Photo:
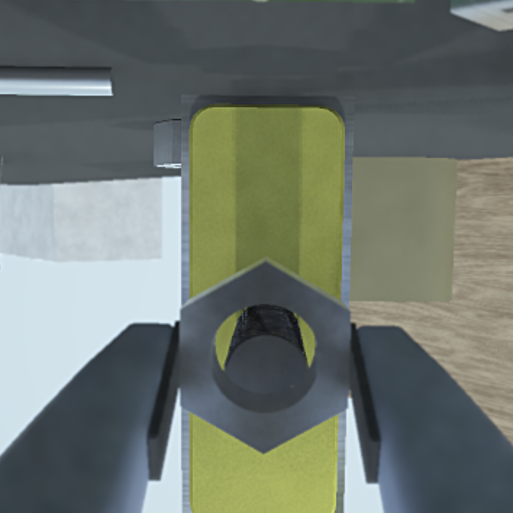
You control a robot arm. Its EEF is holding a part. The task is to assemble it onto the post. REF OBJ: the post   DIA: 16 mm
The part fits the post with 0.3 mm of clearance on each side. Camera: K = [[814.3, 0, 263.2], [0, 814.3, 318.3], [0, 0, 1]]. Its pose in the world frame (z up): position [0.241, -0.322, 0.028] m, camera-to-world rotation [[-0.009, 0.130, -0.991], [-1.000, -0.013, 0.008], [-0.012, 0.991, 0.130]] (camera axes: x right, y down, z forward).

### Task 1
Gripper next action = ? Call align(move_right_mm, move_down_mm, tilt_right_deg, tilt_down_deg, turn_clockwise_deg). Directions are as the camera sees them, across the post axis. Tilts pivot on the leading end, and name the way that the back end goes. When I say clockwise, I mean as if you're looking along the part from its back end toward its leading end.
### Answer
align(0.2, 7.2, 0, 0, 0)

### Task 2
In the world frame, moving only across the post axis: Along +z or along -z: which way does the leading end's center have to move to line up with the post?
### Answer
+z

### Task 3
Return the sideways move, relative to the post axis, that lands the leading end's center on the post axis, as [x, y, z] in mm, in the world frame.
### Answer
[0.0, -0.3, 7.2]

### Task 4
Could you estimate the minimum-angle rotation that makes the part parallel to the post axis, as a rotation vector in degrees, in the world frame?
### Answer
[0, 0, 0]

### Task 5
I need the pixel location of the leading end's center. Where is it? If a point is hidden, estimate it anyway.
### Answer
[265, 344]

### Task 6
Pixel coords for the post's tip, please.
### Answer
[266, 375]

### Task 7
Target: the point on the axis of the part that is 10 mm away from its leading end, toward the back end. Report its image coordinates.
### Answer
[264, 355]

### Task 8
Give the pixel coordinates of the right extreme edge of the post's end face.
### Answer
[306, 375]

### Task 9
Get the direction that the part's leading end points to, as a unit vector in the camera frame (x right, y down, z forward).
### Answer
[0.01, -0.13, 0.99]

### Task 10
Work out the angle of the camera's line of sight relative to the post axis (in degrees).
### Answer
11

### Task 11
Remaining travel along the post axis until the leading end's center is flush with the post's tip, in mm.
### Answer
Hard to tell from nearly end-on: roughly 3 to 18 mm. A look from the side would help.

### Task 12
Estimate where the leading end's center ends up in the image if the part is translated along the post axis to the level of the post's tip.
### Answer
[265, 335]

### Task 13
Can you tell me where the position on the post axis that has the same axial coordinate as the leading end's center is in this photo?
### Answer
[266, 386]
